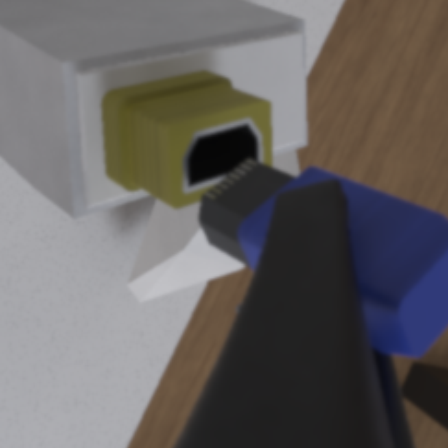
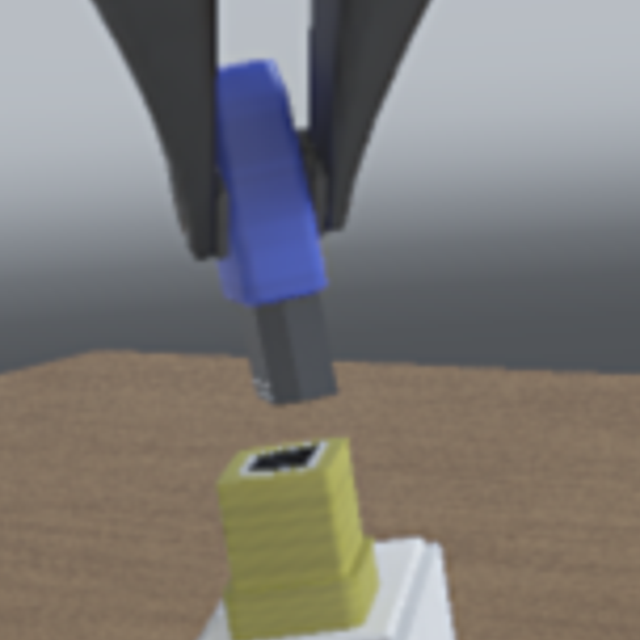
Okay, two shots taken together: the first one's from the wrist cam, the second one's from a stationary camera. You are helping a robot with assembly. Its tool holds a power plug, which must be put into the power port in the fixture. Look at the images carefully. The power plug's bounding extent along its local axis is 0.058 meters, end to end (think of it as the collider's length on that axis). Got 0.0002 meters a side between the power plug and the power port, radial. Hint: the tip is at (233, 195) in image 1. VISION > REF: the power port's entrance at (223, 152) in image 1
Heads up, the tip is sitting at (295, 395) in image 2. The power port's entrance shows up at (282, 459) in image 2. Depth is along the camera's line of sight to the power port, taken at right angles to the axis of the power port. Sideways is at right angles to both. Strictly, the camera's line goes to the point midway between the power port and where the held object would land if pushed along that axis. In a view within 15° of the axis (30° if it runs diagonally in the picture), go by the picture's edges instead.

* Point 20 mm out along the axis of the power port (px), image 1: (278, 178)
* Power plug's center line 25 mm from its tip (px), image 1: (309, 231)
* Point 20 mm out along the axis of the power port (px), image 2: (264, 348)
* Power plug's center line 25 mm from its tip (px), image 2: (267, 253)
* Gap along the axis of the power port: 12 mm
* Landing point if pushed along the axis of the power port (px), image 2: (306, 462)
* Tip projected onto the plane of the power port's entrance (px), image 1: (203, 179)
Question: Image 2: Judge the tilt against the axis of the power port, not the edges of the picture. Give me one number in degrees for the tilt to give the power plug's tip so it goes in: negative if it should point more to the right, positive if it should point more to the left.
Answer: +2°
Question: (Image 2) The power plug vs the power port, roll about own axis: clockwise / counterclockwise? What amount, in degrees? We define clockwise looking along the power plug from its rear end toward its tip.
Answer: 21° counterclockwise
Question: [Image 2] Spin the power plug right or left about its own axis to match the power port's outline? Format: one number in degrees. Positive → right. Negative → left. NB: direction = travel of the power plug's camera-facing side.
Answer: -21
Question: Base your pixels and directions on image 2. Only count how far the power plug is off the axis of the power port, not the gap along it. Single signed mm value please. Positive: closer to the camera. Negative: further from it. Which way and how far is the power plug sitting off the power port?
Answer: 7
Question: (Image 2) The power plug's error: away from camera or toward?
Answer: Toward the camera.
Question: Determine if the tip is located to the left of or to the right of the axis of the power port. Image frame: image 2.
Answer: Right
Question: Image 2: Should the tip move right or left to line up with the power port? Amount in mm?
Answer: 4 mm left
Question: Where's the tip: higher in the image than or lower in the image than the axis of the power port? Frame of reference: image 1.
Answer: Lower
